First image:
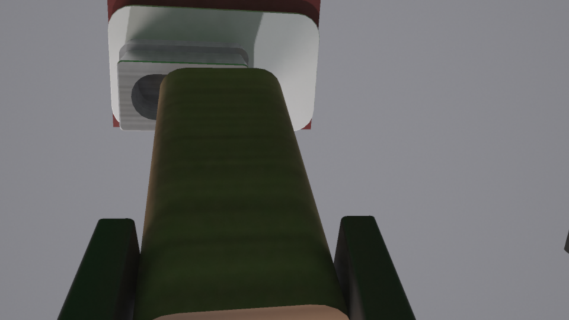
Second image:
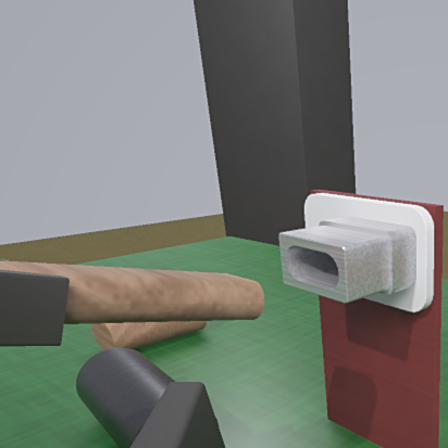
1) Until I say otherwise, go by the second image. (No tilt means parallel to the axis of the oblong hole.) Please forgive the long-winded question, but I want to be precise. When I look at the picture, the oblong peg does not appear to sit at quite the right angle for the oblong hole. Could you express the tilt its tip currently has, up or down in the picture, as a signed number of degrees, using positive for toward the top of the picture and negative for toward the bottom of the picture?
-14°
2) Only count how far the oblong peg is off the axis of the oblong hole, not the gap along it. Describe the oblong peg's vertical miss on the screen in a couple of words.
Too far down
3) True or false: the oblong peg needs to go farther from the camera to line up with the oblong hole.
False
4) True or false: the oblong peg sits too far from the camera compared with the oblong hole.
True
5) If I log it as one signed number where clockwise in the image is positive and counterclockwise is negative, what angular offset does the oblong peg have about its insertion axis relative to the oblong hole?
-2°
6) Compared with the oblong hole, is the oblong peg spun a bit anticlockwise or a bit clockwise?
anticlockwise
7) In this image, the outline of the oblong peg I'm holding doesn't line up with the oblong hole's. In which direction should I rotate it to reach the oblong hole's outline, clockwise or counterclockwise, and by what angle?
Clockwise, 2°.
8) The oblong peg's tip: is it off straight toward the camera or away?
Away, by 5°.
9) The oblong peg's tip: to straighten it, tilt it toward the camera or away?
Toward, by 5°.
